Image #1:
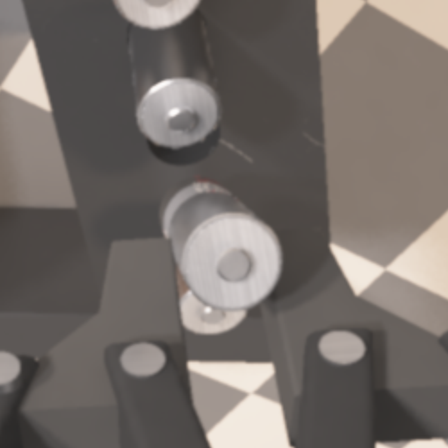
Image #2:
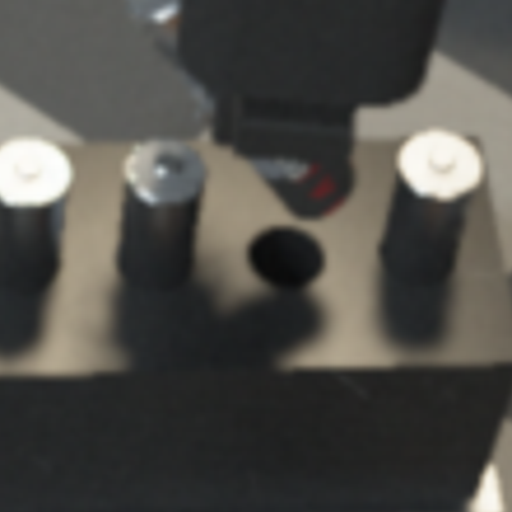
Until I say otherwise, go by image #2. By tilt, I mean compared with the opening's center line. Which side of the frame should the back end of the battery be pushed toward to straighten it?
Right
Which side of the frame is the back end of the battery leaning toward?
Left
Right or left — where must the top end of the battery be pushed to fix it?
It must be pushed to the right.
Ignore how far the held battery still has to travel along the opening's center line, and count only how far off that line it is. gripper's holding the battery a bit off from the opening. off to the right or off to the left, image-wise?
to the right
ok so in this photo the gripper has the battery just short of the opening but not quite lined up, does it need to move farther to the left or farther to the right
farther to the left
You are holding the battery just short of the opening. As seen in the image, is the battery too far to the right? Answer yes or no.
Yes
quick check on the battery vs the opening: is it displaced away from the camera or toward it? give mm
away from the camera, 0.9 mm
